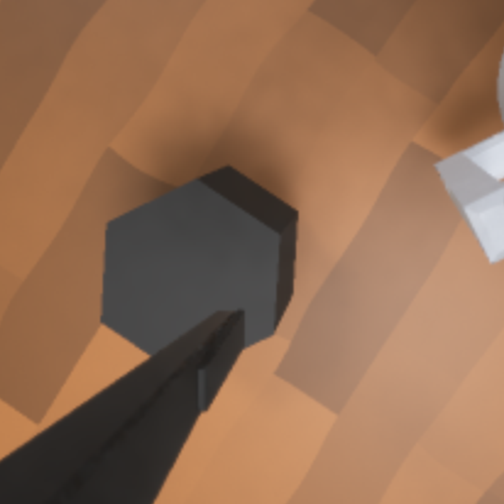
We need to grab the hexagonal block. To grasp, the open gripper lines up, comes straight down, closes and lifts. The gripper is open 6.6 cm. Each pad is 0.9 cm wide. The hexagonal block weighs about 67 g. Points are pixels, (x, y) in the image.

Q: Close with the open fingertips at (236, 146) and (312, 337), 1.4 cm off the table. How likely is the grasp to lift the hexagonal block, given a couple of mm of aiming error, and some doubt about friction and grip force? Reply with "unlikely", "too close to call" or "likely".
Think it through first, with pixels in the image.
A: Way in: clear.
The fingers overlap it by 2.0 cm from their tips.
They meet a corner or a slope.
That's too steep for friction to hold.
Answer: unlikely
